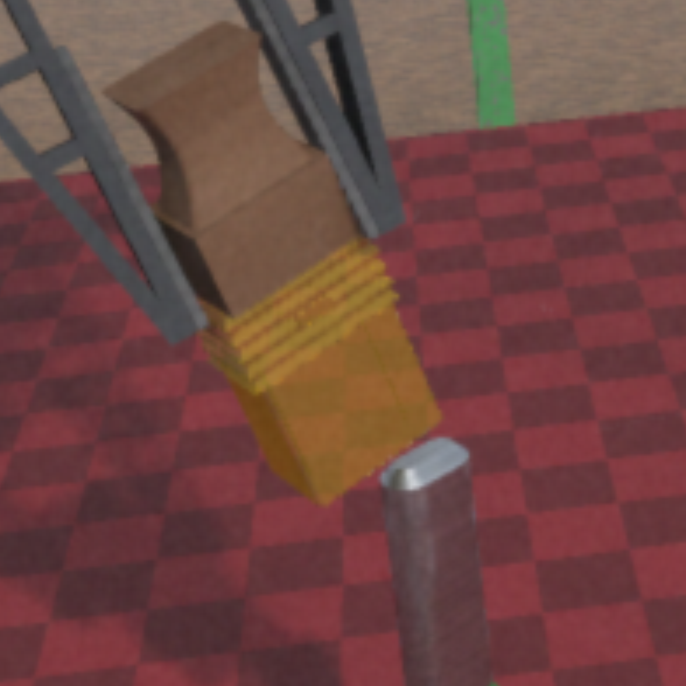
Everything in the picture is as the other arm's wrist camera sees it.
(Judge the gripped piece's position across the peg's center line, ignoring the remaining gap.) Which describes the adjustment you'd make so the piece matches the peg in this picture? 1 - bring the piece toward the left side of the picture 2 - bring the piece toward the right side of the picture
2
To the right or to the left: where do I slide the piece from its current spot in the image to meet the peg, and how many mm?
To the right, 8 mm
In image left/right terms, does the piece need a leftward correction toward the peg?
No
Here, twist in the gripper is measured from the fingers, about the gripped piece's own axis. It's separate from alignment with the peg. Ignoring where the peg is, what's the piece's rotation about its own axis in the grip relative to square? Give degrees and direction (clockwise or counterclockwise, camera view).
12° counterclockwise
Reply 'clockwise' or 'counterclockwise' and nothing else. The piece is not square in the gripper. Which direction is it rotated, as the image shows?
counterclockwise
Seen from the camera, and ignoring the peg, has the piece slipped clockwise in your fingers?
No
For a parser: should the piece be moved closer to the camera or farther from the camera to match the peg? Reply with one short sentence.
It should be moved farther from the camera.
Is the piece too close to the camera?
Yes.
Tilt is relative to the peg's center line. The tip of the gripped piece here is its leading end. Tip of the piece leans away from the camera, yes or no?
Yes
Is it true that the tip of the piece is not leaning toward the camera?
Yes
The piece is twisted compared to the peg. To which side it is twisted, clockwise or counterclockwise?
Clockwise
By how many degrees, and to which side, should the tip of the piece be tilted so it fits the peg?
15° to the left
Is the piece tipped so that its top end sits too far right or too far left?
left
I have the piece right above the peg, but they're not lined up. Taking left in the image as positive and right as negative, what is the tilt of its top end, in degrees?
15°
